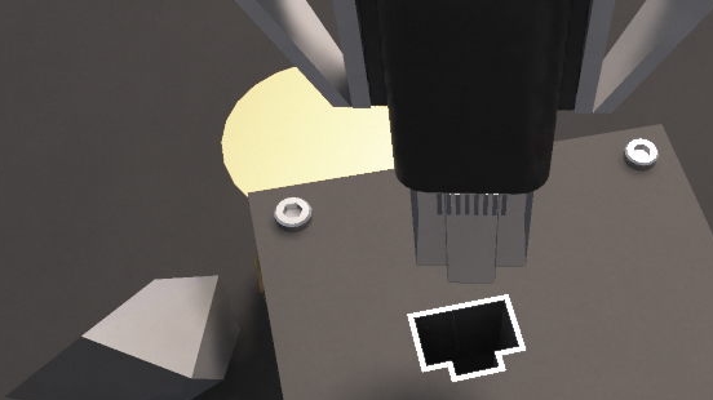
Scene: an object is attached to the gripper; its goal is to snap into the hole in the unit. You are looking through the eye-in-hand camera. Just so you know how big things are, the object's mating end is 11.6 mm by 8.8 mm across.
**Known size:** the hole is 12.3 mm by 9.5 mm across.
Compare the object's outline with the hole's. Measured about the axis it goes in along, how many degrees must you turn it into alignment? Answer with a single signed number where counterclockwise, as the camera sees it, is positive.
+15 degrees
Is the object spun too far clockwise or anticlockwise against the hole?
clockwise
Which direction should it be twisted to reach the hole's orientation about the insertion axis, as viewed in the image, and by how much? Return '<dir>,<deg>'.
counterclockwise,15
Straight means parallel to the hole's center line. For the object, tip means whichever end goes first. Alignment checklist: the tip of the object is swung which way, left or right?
right
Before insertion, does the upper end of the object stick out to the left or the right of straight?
left
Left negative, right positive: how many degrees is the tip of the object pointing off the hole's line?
2°
